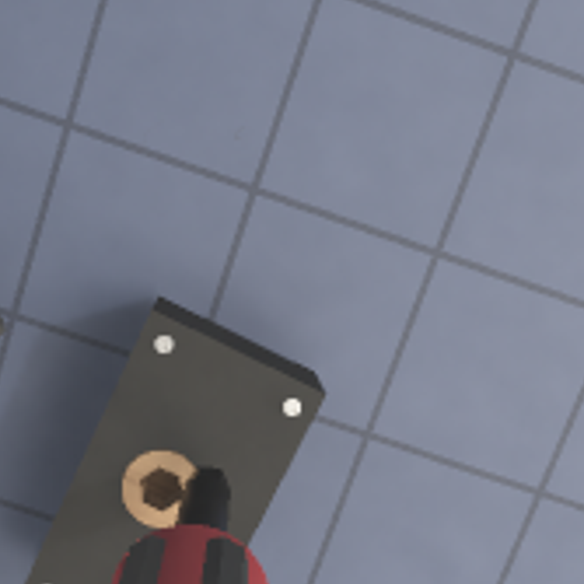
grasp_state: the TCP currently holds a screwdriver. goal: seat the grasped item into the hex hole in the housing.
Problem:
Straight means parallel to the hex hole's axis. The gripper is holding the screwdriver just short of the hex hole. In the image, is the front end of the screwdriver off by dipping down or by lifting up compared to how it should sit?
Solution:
up
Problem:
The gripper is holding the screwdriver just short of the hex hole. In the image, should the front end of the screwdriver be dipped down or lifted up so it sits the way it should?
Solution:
down
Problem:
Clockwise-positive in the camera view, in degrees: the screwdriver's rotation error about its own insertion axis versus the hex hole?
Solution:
-18°
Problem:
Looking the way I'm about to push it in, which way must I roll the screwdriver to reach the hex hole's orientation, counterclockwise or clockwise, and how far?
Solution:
Clockwise, 18°.
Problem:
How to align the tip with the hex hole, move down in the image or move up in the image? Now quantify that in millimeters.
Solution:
3.6 mm down
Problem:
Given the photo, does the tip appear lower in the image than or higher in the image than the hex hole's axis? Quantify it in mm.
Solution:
3.6 mm higher
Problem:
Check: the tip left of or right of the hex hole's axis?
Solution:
Right
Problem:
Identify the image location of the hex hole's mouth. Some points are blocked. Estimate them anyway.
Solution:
[161, 489]
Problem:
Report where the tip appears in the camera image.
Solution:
[207, 486]
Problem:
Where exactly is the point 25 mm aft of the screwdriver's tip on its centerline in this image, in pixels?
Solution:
[202, 519]
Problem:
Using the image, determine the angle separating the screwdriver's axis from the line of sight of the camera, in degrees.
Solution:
15
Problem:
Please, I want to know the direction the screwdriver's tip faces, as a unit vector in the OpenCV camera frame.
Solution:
[0.07, -0.34, 0.94]
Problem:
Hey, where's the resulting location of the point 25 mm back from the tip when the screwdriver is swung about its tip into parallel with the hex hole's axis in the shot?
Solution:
[206, 515]
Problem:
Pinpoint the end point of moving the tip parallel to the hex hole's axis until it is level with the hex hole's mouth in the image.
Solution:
[208, 473]
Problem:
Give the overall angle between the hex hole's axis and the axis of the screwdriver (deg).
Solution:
3
